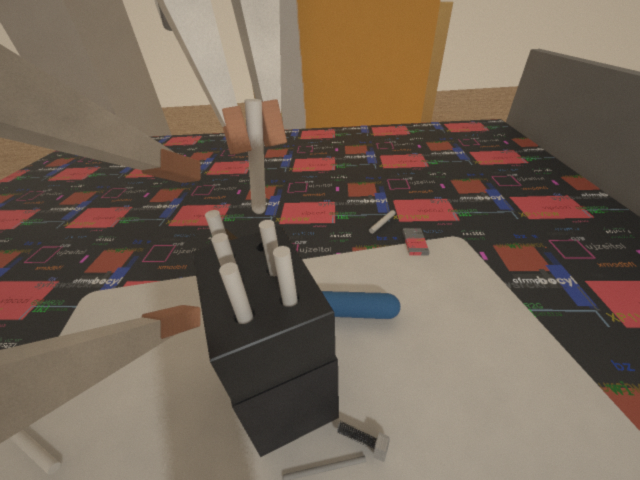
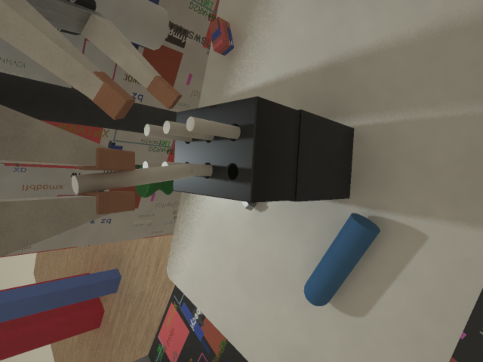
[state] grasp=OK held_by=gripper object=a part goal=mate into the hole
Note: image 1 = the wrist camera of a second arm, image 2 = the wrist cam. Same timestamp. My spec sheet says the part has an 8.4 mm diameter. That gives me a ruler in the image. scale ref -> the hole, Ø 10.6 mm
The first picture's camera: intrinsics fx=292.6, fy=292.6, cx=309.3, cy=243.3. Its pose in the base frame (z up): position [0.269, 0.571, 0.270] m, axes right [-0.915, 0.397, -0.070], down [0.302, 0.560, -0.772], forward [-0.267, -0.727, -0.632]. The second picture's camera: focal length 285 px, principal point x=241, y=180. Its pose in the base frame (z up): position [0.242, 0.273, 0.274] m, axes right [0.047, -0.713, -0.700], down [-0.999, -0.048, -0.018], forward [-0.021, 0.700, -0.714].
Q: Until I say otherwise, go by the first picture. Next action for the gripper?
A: Tilt the part's tail end 8° to the left and 3° toward the viewer, pivoting on its leading end. Shift the part 1.3 mm to the left and 4.6 mm away from the viewer. Then slide it straight in.
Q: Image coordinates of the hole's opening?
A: x=264, y=245
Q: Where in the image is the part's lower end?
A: x=259, y=213
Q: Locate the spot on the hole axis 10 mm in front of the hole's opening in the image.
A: x=261, y=234
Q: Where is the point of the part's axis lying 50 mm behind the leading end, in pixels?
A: x=254, y=129
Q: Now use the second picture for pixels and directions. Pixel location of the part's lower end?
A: x=190, y=170
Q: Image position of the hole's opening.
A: x=231, y=171
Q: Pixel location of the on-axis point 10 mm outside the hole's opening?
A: x=220, y=171
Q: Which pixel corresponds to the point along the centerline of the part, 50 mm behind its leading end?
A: x=106, y=180
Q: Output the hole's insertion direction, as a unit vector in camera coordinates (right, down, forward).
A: [0.70, 0.02, 0.71]
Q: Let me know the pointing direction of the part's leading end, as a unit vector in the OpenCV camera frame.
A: [0.68, -0.13, 0.72]
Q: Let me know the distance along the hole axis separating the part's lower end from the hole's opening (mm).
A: 29.9 mm
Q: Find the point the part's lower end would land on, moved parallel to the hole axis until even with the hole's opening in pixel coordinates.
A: x=227, y=172
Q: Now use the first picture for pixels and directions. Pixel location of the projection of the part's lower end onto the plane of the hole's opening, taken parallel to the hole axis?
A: x=266, y=249
